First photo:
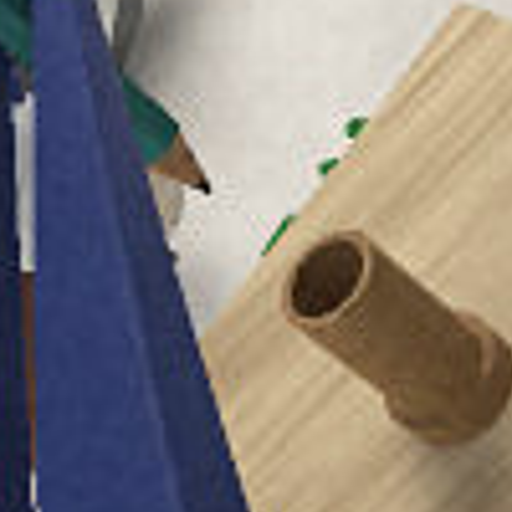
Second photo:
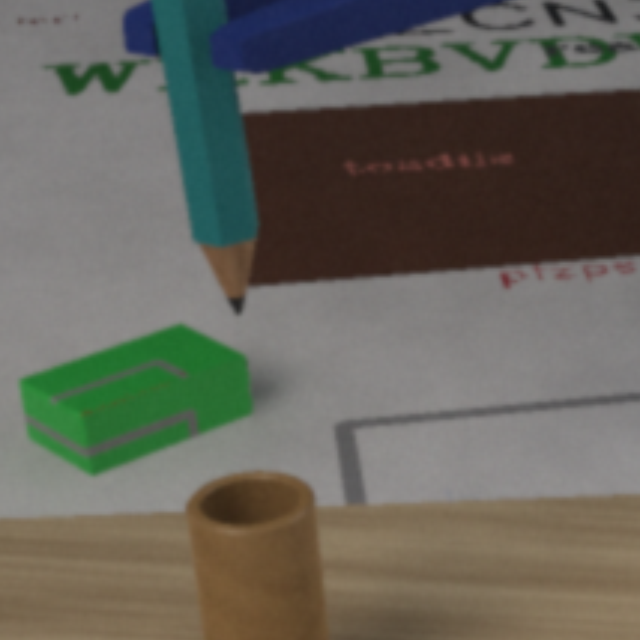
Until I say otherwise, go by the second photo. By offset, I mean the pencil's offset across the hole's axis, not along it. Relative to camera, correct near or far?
Near

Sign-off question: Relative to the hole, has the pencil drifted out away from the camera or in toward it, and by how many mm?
Out away from the camera, 1.7 mm

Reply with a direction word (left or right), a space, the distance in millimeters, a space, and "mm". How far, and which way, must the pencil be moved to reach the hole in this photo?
left 1.3 mm

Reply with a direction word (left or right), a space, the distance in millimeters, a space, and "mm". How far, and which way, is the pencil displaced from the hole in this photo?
right 1.3 mm

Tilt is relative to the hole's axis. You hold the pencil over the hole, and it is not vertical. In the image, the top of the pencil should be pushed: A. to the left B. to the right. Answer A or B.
B
